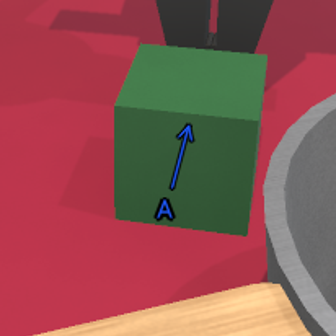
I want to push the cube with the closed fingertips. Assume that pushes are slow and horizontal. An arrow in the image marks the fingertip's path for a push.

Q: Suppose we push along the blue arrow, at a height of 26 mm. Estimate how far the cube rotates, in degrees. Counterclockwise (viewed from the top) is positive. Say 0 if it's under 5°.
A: 0
